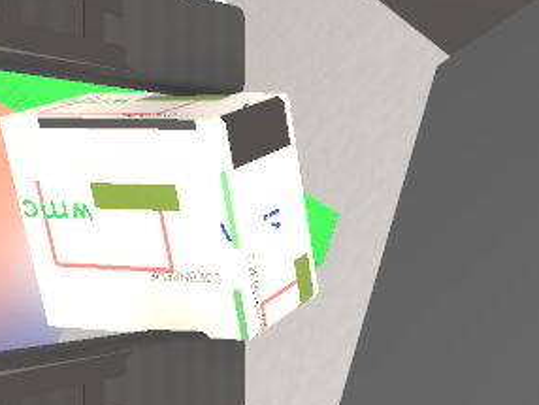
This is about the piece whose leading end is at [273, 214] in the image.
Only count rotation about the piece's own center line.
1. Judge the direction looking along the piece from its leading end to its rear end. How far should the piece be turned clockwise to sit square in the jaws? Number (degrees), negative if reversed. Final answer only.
18

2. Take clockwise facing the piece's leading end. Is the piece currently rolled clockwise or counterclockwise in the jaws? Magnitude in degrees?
18° counterclockwise

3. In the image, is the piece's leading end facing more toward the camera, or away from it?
Toward

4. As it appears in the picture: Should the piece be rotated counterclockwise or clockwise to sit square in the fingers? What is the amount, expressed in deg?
18° clockwise
